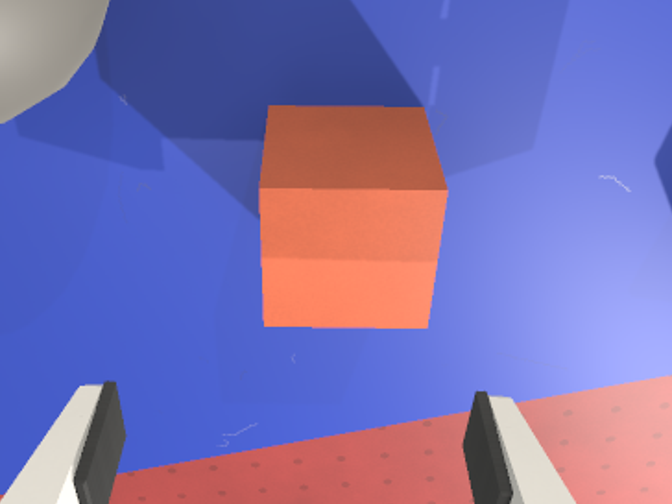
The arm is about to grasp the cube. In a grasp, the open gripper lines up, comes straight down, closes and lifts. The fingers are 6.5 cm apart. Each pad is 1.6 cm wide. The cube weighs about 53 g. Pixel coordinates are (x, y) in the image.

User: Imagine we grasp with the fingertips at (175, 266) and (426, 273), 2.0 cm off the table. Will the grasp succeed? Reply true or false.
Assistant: true
